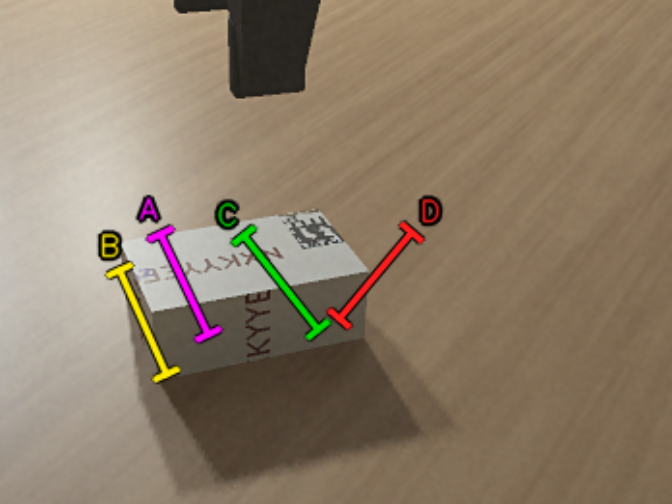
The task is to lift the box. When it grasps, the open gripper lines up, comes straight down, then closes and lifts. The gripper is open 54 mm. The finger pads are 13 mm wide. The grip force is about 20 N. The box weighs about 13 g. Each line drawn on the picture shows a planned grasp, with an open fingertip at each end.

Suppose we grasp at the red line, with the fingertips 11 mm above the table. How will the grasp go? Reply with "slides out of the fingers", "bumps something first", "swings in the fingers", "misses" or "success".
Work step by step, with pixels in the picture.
Open fingertips: [339, 318] and [411, 232]
Way in: a finger hits the box at [316, 279].
Answer: bumps something first
